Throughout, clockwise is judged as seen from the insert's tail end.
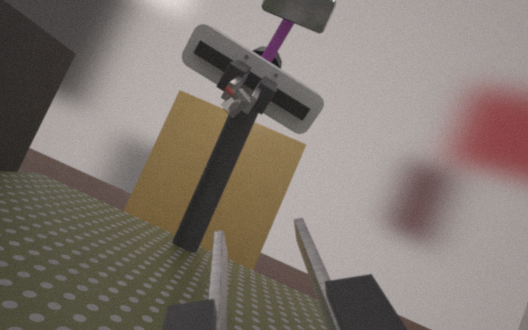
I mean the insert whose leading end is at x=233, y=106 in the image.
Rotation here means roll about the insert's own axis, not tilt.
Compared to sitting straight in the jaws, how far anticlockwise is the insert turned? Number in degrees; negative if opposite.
18
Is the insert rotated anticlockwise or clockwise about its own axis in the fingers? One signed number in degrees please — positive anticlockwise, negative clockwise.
18
